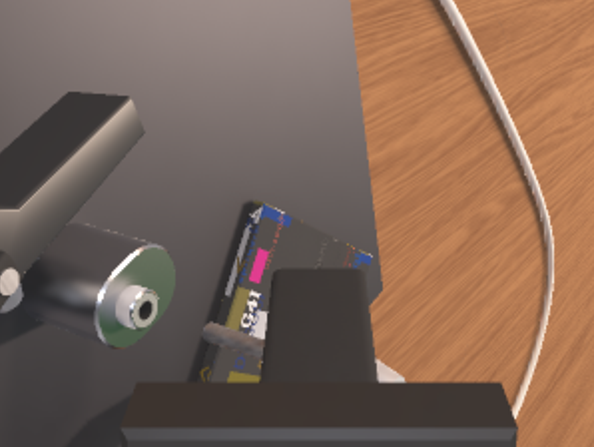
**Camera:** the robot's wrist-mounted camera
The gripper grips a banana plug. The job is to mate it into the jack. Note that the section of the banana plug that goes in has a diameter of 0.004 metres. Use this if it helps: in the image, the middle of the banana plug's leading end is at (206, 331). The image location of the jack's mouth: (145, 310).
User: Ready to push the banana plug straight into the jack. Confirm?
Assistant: Yes. It's lined up and straight, so push it straight in.
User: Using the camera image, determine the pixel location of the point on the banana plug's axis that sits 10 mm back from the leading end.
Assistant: (245, 344)
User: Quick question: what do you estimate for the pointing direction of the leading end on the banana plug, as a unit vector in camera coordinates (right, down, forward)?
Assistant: [-0.84, -0.19, 0.51]
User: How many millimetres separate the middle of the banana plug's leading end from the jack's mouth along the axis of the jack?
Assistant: 17.1 mm
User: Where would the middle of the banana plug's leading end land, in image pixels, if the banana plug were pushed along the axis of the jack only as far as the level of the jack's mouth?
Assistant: (145, 310)
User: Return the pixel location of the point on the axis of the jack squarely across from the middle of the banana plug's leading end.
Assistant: (206, 331)
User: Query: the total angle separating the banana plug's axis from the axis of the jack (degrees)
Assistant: 0°
